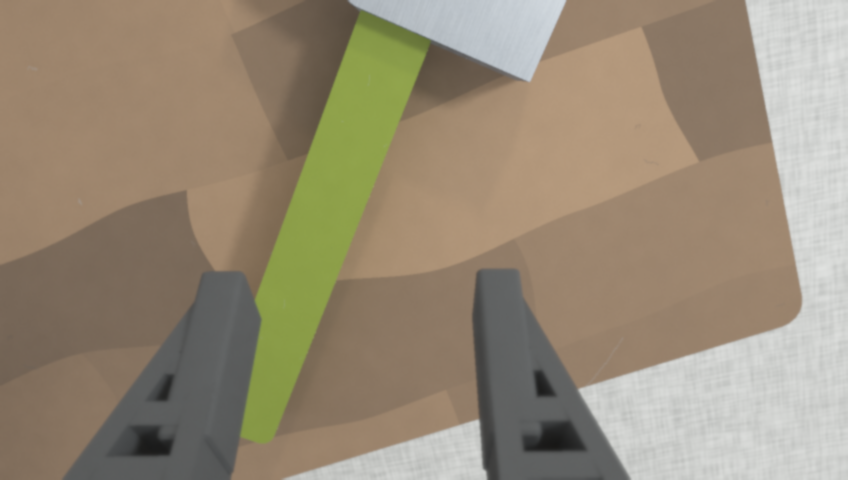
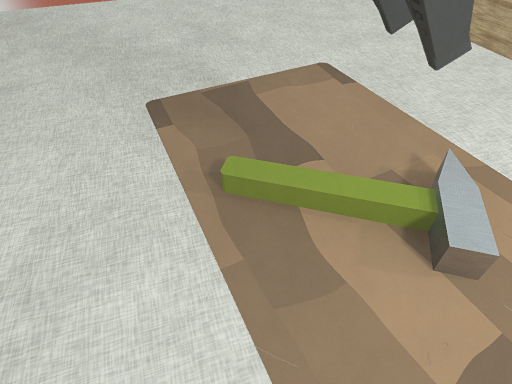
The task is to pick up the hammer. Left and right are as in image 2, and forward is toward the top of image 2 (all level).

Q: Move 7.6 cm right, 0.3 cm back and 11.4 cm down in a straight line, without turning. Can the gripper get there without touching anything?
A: No
